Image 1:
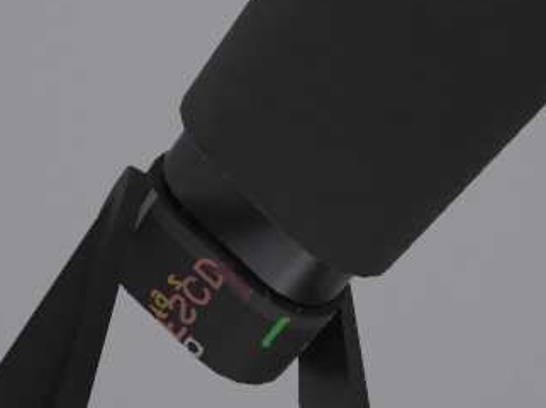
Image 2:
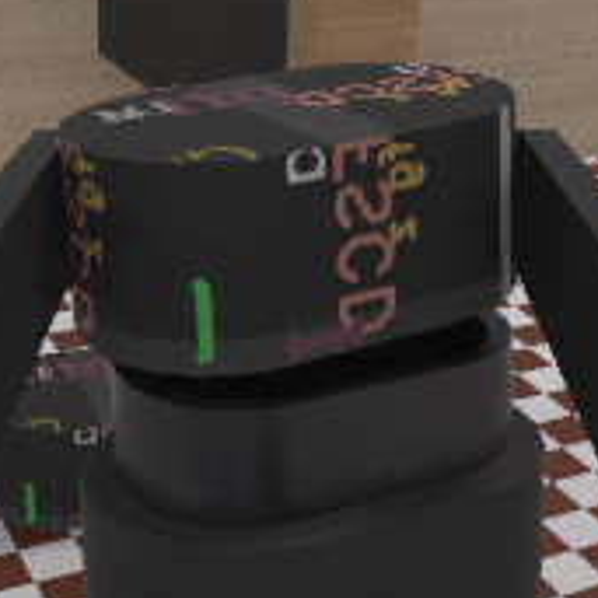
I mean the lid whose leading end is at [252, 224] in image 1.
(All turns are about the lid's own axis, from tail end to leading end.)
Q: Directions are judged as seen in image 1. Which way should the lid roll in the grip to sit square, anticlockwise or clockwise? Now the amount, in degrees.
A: 29° anticlockwise

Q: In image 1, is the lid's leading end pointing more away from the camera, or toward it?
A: toward

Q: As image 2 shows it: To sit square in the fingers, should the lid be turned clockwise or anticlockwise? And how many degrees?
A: 29° clockwise
